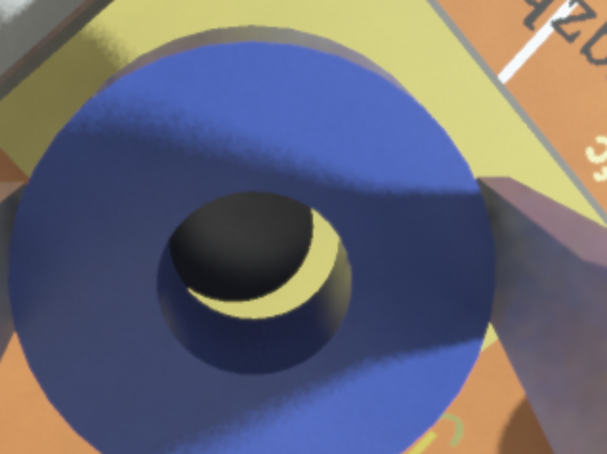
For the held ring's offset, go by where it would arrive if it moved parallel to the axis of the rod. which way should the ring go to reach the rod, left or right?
left

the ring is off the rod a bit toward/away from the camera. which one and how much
away, 0.6 mm

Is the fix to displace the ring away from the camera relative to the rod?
No

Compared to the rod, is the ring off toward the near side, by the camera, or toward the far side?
Toward the far side, 0.6 mm.
